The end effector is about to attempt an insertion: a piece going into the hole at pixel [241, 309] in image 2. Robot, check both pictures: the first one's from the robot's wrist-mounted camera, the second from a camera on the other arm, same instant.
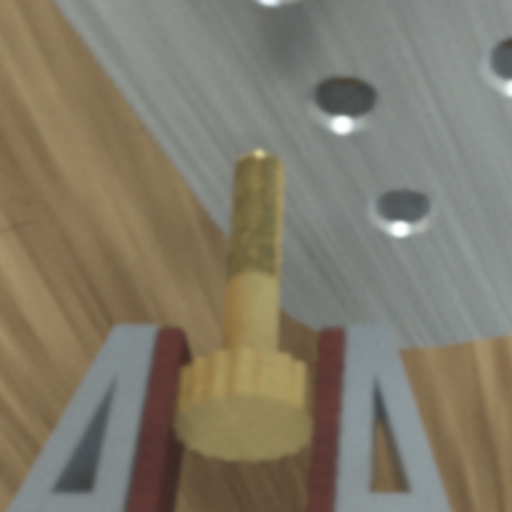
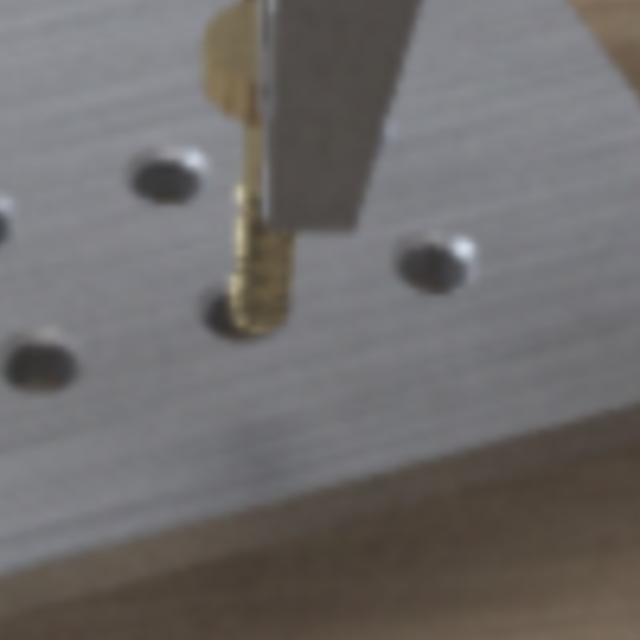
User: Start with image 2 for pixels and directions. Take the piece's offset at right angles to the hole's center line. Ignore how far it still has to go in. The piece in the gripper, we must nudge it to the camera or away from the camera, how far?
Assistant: Away from the camera, 7.8 mm.
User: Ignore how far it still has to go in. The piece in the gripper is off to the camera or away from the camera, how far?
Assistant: To the camera, 7.8 mm.
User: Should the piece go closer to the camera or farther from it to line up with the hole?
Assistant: Farther
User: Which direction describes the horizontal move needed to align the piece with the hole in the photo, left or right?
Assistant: Left
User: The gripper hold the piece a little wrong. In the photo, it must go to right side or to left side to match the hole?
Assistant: Left side
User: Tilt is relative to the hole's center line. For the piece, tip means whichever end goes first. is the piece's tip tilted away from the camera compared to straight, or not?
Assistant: no
